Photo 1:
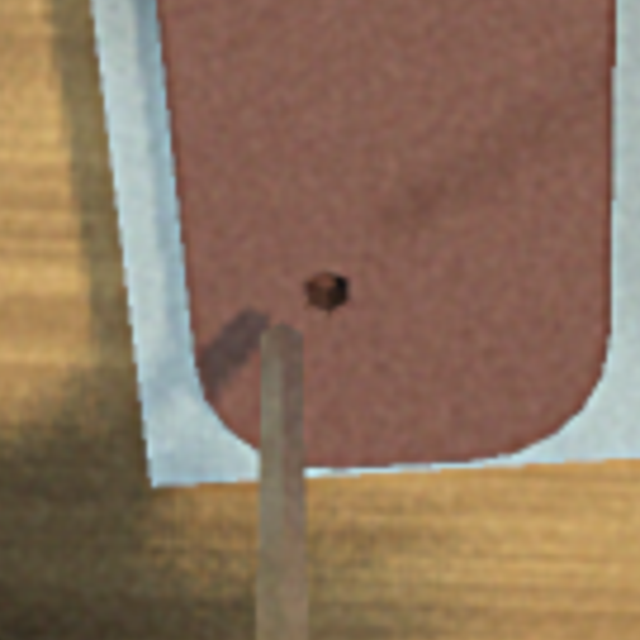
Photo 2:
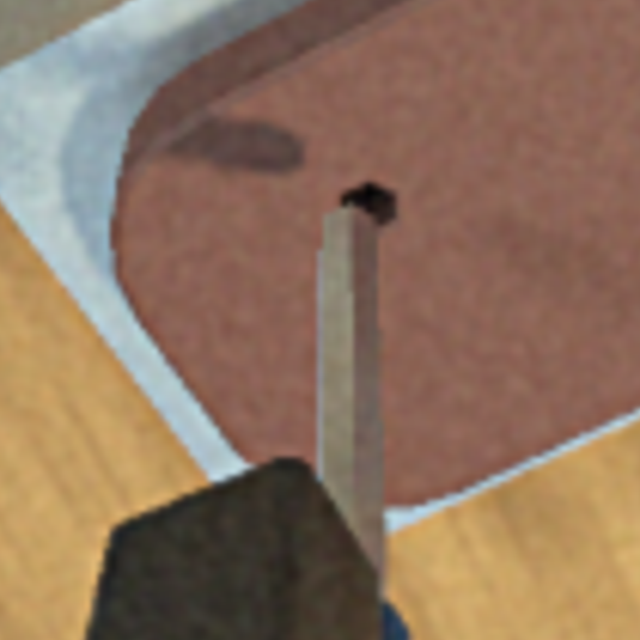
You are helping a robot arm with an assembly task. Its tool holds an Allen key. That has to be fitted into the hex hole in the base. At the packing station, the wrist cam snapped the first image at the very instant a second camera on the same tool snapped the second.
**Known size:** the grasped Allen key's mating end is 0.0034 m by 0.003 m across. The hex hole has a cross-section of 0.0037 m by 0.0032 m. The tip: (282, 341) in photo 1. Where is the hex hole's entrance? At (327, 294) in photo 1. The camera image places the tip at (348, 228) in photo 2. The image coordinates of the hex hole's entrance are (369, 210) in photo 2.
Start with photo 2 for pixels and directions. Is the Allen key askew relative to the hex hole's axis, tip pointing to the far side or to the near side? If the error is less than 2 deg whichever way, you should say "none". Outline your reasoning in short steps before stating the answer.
Tip at (348, 228)
20 mm back along its center line: (351, 436)
If it were straight, that would be at (351, 437)
The difference has a component of 0.5 px to the near side
At about 16.49 px/mm, that's 0.5 / 16.49 = 0.0 mm
Its rear end leans asin(0.0 / 20) = 0° that way
Answer: none
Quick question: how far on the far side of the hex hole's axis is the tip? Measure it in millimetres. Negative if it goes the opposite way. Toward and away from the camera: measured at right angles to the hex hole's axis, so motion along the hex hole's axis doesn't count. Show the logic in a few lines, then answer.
Photo 2: tip at (348, 228), hex hole at (369, 210)
Photo 1: tip at (282, 341), hex hole at (327, 294)
Let g be the gap along the axis, d the offset away from photo 2's camera, and s the offset to the right in photo 2
s ≈ -1.2 mm
In photo 2 it looks 1.0 mm out along the axis: 0.51 g + 0.86 d + 0.01 s = 1.0
In photo 1 it looks -3.4 mm across the axis (right is positive): 0.89 d + 0.47 s = -3.4
Solving: g = 7.4 mm, d = -3.2 mm
Answer: -3.2
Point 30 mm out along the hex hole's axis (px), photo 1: (338, 533)
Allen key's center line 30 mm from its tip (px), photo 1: (281, 605)
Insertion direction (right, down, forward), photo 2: [-0.01, -0.49, 0.87]
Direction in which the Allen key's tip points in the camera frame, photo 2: [-0.01, -0.49, 0.87]
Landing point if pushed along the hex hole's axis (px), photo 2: (347, 163)
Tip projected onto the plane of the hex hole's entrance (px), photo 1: (282, 291)
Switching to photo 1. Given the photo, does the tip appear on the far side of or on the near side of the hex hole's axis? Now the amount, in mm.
Near side, 0.4 mm
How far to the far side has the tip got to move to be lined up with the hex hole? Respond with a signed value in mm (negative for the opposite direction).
0.4
